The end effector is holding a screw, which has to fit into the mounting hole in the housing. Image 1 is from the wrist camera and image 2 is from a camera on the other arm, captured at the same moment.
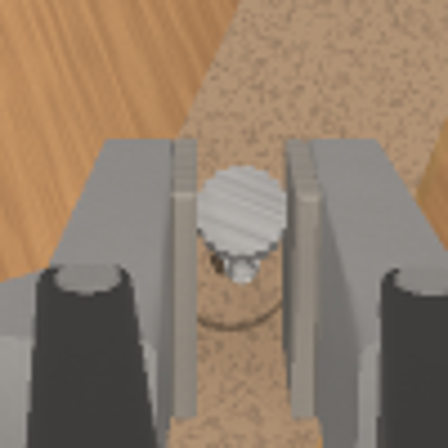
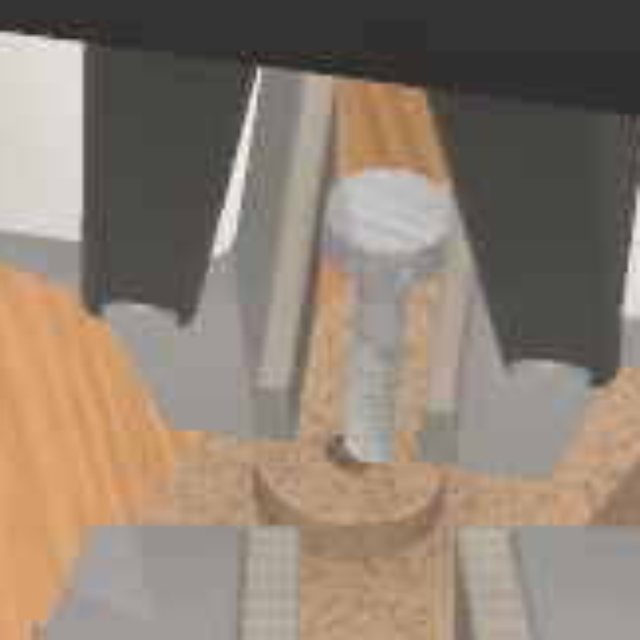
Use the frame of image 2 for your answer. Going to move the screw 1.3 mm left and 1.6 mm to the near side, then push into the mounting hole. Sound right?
No. That move goes the wrong way. Shift the screw 1.3 mm left and 1.6 mm to the far side. Then push it straight in.
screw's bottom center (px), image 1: (242, 267)
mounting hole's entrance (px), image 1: (230, 260)
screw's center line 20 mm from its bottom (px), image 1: (242, 220)
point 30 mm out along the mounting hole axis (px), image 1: (235, 179)
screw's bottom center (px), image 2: (370, 446)
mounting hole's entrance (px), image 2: (352, 451)
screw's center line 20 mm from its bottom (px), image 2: (385, 251)
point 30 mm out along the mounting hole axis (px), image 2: (386, 150)
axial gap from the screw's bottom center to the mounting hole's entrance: 2.2 mm
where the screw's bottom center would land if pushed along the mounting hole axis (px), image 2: (368, 467)
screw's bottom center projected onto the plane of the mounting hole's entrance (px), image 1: (241, 272)
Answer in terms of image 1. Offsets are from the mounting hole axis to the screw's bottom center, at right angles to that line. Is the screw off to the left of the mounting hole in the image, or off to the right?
It's off to the right.
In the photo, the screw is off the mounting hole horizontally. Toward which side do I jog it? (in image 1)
The left side
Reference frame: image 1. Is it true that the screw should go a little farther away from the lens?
Yes
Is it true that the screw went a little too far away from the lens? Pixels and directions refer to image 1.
No
